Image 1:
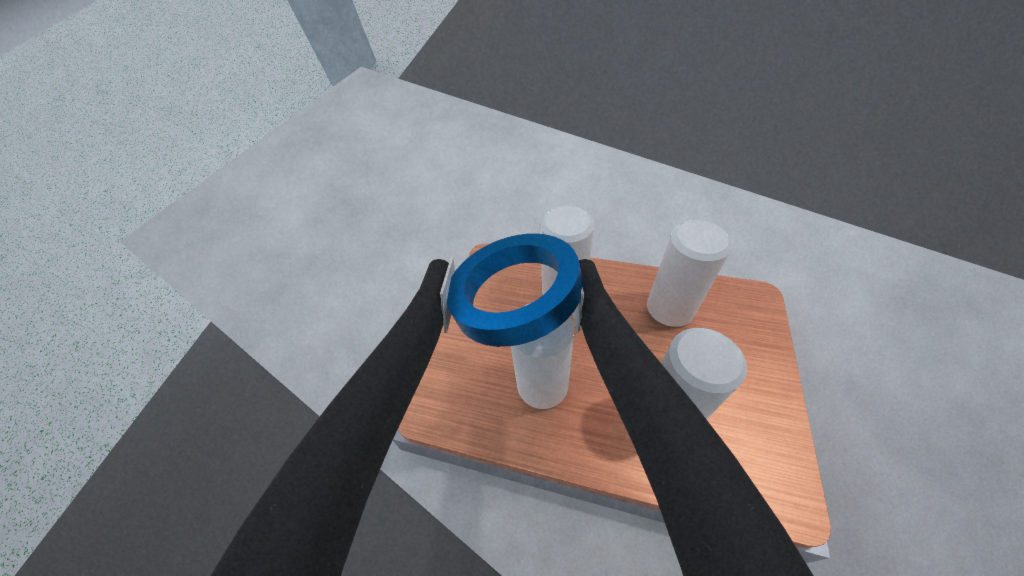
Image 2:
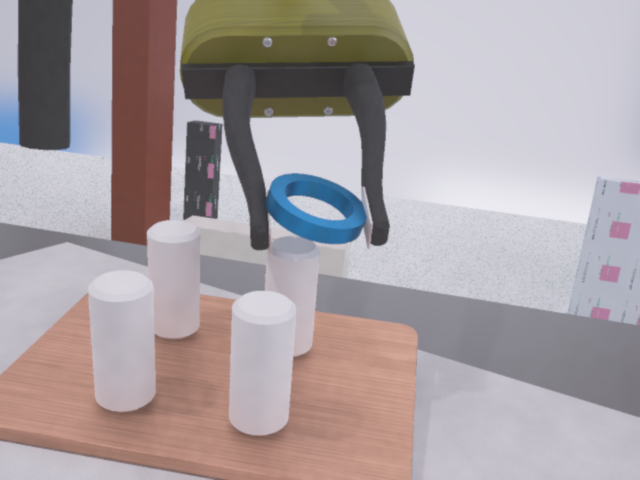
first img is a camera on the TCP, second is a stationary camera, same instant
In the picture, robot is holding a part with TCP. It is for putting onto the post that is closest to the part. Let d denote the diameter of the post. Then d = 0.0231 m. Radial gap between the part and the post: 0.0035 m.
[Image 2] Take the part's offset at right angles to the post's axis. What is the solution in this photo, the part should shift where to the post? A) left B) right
A
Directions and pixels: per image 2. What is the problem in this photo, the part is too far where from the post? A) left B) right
B
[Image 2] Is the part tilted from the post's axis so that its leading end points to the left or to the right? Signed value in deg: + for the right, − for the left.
-13
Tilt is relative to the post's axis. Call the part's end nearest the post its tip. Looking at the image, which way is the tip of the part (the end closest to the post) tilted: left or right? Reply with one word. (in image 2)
left
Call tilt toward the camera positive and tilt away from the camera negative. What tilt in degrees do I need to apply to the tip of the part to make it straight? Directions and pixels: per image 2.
+8°
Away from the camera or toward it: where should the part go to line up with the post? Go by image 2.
Away from it
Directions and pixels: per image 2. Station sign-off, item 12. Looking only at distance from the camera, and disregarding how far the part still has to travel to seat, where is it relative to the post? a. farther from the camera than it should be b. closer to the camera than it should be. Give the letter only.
b
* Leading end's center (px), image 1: (517, 293)
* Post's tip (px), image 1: (541, 325)
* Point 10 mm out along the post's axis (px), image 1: (540, 308)
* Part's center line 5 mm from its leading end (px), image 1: (512, 282)
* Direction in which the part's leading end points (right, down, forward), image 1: [0.29, 0.71, 0.65]
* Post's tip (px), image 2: (293, 244)
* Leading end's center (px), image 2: (313, 215)
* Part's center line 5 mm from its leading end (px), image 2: (317, 205)
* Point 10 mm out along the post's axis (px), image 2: (295, 223)
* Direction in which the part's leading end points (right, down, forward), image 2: [-0.30, 0.81, 0.50]
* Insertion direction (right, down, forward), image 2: [-0.08, 0.92, 0.39]
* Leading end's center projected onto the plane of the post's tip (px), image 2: (311, 247)
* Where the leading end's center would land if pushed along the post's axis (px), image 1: (519, 319)
